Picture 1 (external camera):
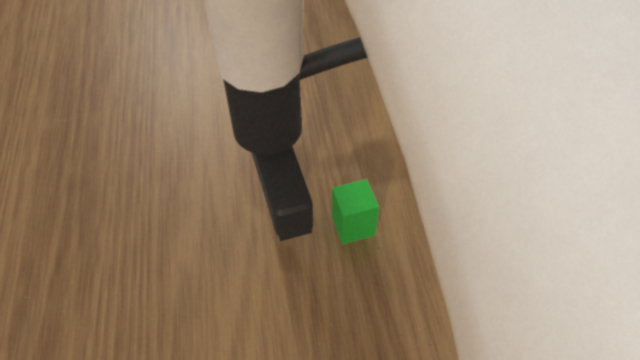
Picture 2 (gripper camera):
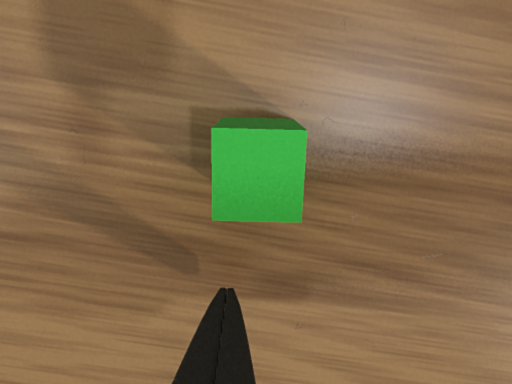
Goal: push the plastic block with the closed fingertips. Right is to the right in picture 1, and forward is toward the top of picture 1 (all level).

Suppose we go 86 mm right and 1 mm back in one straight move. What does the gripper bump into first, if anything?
The plastic block
